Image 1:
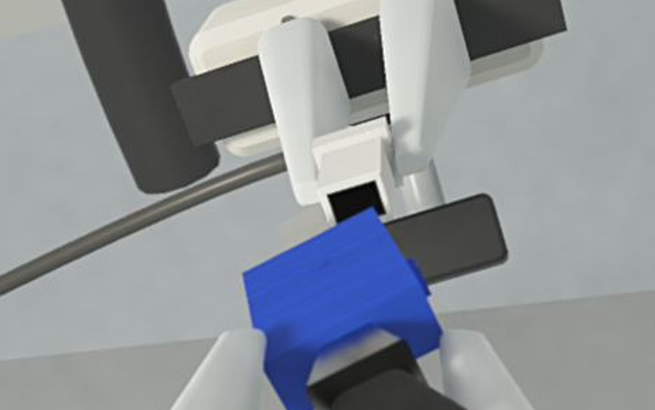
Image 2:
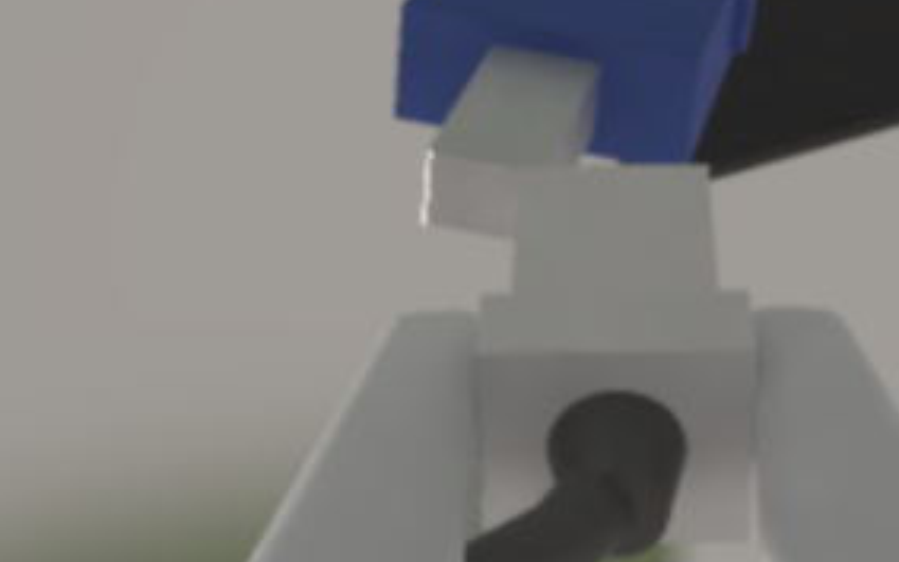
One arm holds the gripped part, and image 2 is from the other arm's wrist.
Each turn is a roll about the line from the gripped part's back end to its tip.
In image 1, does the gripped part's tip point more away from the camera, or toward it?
Away
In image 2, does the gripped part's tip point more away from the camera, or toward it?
Toward
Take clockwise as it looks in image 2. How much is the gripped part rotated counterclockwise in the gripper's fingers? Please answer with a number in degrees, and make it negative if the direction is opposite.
-25
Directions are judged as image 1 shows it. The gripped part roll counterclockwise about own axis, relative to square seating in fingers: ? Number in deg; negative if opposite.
25
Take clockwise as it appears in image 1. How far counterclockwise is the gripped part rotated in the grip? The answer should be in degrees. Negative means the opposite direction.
25
